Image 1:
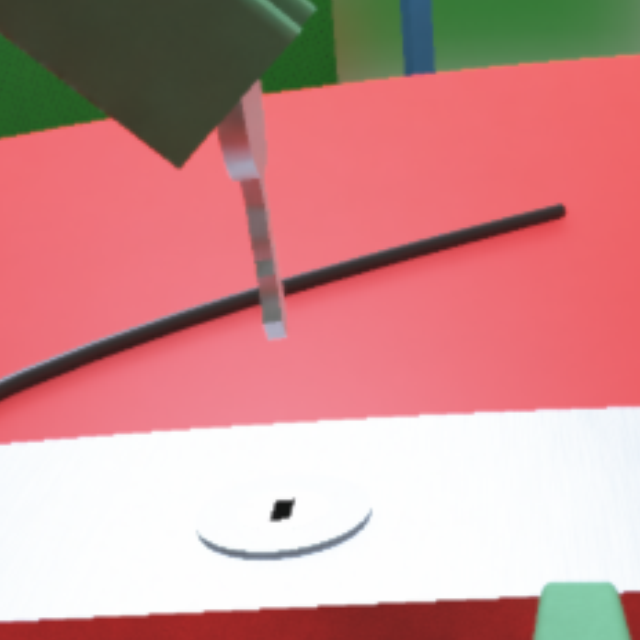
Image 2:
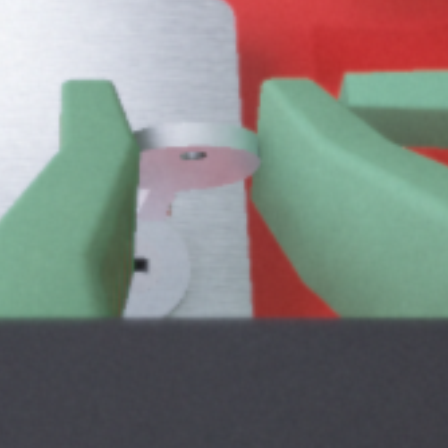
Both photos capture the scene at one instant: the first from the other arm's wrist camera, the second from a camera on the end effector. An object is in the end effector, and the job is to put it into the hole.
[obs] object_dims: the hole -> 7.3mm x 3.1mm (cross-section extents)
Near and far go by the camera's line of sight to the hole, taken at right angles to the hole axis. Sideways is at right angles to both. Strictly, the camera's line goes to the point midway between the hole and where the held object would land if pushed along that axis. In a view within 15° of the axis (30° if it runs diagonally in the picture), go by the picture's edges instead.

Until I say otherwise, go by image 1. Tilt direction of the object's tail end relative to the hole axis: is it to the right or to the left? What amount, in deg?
3 degrees left
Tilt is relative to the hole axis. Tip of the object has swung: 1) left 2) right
2
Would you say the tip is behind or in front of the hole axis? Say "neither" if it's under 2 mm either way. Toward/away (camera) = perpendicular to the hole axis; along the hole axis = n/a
neither
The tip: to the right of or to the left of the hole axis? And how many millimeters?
2 mm right
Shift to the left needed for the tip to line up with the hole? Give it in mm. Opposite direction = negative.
2
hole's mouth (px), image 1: (282, 509)
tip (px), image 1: (278, 336)
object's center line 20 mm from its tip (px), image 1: (252, 187)
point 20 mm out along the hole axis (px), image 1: (265, 372)
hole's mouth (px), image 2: (131, 264)
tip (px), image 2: (150, 215)
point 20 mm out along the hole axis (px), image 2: (145, 234)
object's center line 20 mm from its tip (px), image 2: (169, 182)
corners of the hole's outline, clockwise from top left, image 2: (113, 256), (148, 258), (149, 273), (113, 271)
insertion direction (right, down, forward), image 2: [0.00, 0.41, 0.91]
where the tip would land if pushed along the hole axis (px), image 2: (132, 254)
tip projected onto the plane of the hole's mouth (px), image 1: (298, 509)
